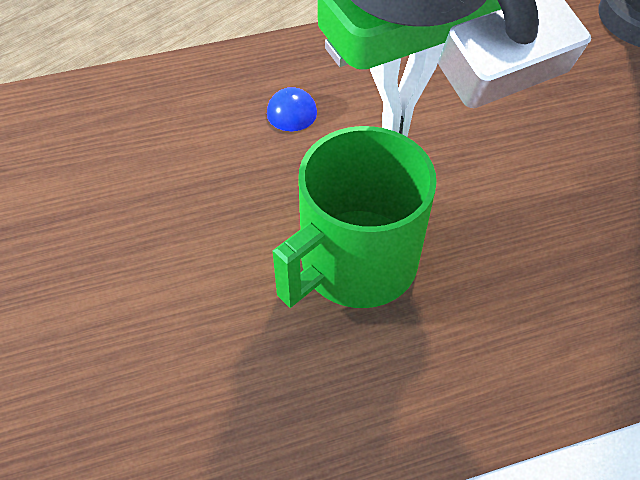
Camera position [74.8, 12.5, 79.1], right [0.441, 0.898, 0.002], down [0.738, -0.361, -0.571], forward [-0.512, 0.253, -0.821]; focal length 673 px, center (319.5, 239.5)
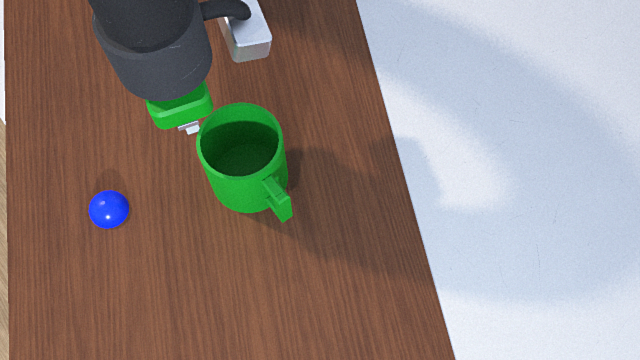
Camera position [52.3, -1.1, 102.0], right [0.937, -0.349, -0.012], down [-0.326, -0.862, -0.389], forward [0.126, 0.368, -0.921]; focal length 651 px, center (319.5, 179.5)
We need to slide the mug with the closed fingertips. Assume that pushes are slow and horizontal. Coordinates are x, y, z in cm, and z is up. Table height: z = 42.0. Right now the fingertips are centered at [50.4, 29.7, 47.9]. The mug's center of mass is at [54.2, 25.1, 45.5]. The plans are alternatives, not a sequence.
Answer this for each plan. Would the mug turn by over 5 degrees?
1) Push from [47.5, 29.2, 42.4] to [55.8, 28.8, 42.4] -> Yes
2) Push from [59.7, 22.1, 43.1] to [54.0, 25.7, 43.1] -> Yes
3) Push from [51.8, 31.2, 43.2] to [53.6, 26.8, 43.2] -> No
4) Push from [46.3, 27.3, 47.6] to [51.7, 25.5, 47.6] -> No
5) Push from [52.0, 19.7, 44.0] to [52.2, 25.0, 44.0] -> Yes
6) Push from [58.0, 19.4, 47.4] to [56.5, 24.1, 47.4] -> Yes
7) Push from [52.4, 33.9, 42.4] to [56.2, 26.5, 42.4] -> Yes
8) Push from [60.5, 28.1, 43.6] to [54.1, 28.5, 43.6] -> Yes
